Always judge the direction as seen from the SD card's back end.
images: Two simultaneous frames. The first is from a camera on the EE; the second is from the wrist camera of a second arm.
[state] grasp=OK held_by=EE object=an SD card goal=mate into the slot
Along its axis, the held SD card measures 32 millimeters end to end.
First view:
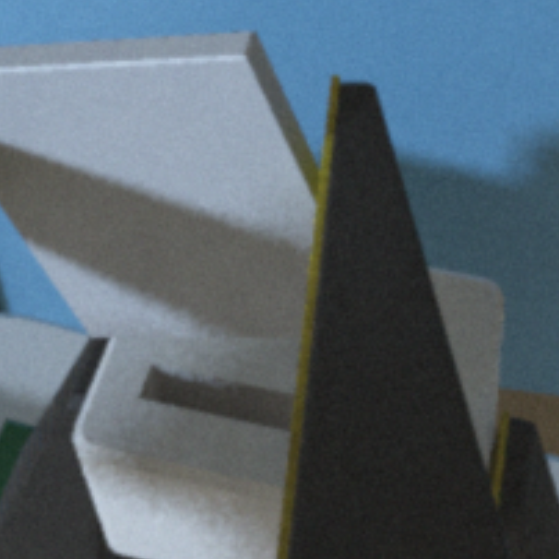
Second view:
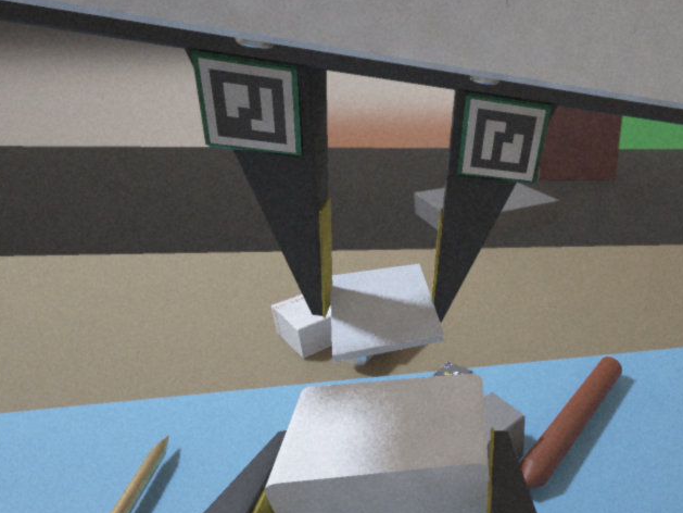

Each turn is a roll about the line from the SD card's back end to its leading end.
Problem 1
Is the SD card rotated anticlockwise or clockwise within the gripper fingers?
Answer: clockwise
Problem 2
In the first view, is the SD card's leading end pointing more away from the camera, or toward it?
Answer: away
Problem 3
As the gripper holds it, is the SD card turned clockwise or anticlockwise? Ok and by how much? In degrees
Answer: 6.6° clockwise
